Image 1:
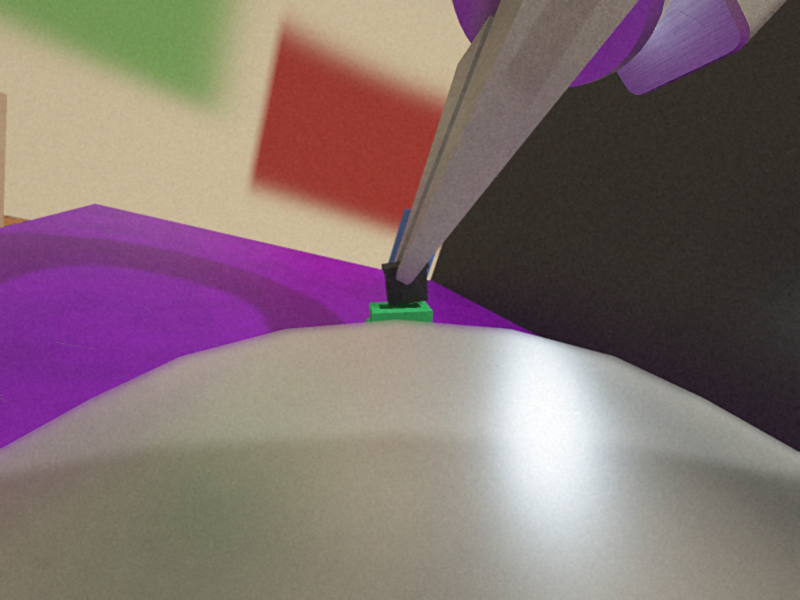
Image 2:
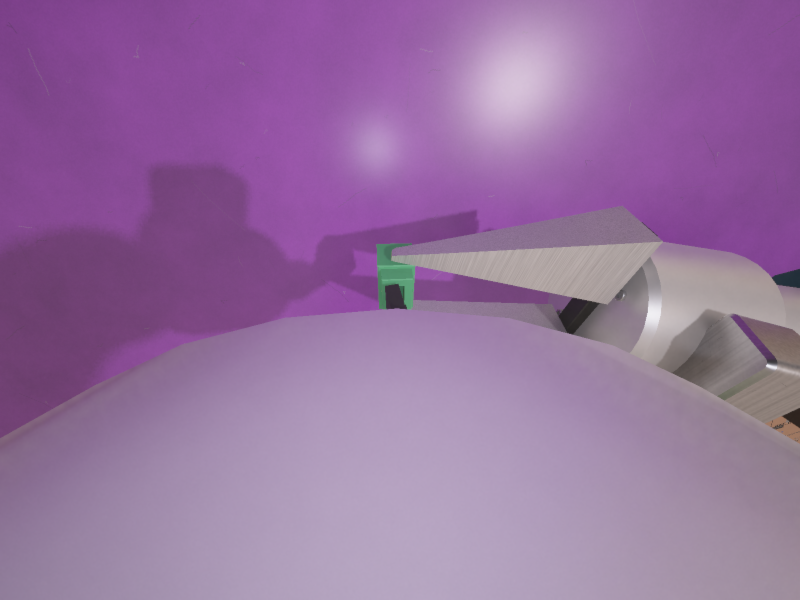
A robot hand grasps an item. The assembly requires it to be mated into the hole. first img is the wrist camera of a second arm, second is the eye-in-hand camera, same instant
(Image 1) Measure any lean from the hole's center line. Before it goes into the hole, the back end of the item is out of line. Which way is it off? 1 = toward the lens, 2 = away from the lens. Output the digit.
1
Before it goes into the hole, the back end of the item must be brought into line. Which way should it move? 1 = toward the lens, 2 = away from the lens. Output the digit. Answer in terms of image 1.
2
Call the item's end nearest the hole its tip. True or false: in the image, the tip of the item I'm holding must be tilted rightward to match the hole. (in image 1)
False
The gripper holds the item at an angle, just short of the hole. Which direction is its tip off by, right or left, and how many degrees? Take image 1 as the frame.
Right, 4.3 degrees
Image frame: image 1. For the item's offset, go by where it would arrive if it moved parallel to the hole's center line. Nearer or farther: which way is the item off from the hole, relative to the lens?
Farther
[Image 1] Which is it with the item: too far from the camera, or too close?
Too far from the camera, 2.8 mm.
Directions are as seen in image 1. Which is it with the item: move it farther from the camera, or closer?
Move it closer to the camera, 2.8 mm.
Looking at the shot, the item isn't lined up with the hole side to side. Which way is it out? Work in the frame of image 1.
Right
